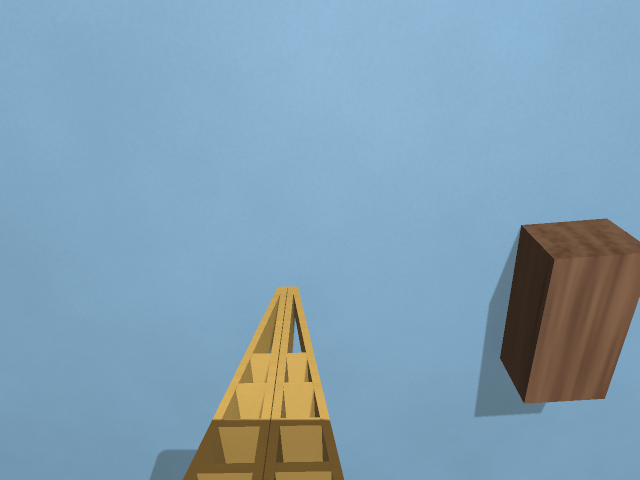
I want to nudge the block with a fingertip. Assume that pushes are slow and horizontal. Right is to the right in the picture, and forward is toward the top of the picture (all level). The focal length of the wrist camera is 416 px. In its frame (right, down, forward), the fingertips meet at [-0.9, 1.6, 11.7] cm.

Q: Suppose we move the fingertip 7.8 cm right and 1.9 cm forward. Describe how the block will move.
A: It slides, and turns clockwise by about 35° (seen from above).
